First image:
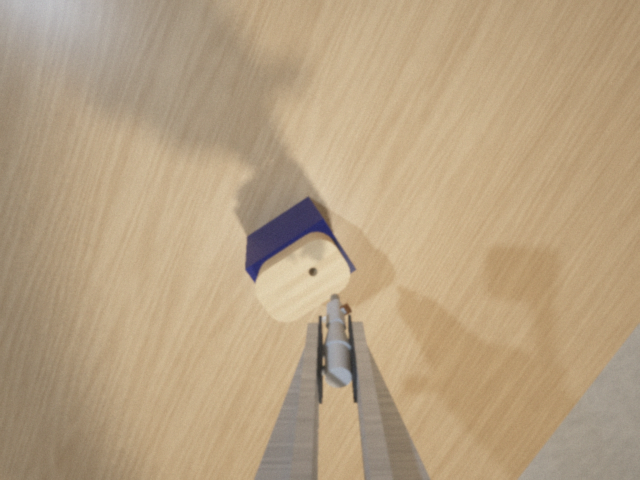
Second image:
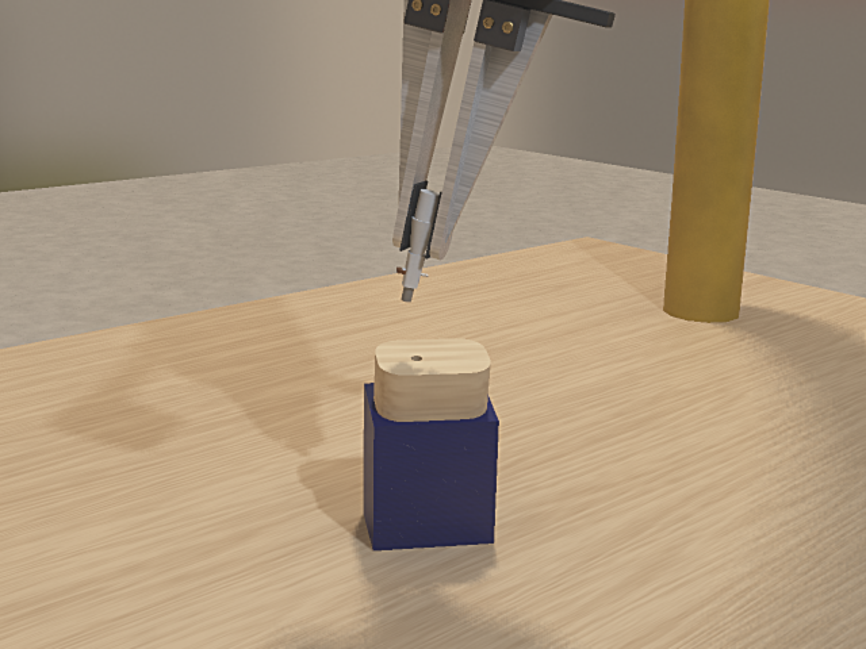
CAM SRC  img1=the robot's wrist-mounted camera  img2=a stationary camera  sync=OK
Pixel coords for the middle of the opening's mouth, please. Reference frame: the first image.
(313, 271)
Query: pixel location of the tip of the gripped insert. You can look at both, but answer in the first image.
(334, 297)
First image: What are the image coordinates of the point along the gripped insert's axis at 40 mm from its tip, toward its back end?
(337, 358)
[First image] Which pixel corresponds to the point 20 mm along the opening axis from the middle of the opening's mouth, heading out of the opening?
(315, 283)
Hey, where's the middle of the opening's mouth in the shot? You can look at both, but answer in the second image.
(416, 358)
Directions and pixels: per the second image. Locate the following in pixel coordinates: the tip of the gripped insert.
(406, 300)
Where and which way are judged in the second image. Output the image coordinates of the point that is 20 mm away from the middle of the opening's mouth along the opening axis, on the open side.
(418, 317)
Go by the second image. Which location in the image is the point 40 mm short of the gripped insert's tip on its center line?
(426, 213)
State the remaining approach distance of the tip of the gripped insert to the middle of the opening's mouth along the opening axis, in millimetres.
23.8 mm
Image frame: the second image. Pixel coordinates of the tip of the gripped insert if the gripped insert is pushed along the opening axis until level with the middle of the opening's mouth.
(403, 348)
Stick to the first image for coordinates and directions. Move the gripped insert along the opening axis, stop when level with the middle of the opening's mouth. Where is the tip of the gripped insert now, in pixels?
(329, 281)
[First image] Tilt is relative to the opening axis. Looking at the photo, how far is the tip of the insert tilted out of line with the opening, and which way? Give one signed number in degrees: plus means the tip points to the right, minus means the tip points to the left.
8.6°
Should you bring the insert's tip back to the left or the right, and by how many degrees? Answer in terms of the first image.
The left, 8.6°
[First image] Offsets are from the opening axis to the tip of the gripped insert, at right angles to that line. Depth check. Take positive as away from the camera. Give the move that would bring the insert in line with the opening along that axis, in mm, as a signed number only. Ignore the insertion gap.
-7.9
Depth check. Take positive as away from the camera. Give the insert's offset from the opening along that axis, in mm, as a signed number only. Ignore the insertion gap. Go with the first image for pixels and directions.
+7.9
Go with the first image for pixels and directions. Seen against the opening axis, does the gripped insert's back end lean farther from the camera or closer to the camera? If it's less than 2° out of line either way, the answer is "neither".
farther
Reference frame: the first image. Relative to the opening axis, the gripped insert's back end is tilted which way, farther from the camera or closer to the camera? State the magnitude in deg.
farther, 10.3°
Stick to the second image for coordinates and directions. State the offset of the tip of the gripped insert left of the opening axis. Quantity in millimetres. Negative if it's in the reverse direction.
5.9
